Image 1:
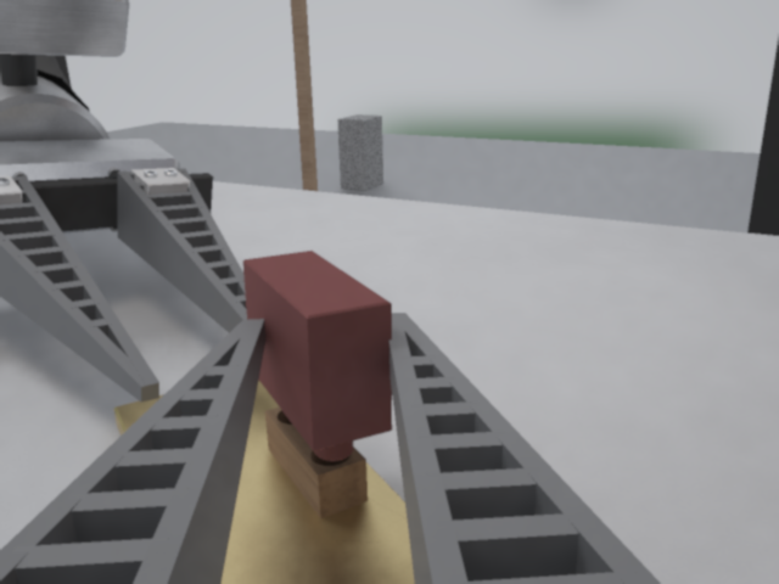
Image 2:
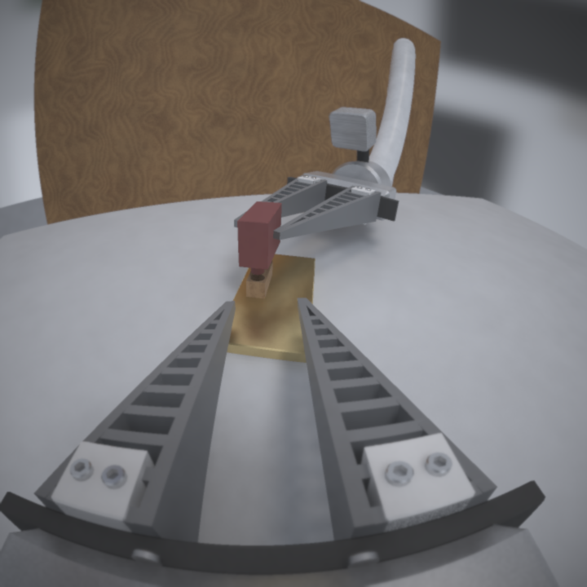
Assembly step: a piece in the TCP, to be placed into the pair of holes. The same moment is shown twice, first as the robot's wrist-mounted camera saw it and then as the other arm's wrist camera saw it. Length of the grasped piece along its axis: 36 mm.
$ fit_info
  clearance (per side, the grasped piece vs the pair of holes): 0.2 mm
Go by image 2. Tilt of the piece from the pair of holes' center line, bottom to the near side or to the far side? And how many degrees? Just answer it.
Far side, 1°
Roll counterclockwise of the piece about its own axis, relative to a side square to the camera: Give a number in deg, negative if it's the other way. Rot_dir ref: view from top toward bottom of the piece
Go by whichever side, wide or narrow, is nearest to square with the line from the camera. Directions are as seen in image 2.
-13
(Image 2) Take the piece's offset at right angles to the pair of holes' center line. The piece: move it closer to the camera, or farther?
Closer
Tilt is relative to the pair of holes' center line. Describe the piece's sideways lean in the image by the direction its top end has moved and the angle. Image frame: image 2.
Left, 2°
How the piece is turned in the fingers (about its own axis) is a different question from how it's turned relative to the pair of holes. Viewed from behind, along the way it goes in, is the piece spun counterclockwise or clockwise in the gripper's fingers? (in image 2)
counterclockwise
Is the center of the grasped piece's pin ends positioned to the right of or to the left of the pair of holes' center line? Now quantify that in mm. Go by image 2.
Right, 1 mm
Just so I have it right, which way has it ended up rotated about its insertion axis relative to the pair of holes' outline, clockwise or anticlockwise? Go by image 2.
Clockwise
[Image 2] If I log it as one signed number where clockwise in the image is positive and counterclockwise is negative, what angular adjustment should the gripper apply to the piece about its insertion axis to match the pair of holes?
-3°
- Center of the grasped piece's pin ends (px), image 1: (317, 430)
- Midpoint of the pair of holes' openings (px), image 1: (312, 433)
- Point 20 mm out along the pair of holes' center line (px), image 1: (306, 354)
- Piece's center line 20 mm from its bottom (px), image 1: (313, 348)
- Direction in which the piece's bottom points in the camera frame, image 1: [0.01, 0.94, 0.33]
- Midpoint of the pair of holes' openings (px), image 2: (260, 270)
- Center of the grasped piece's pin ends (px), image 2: (261, 264)
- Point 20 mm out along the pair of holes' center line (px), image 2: (261, 240)
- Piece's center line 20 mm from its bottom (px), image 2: (261, 235)
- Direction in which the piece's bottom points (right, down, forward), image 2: [-0.05, 0.85, 0.52]
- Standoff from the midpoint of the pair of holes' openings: 2 mm
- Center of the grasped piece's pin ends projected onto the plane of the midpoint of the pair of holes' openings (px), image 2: (261, 268)
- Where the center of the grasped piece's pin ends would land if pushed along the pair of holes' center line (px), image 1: (317, 439)
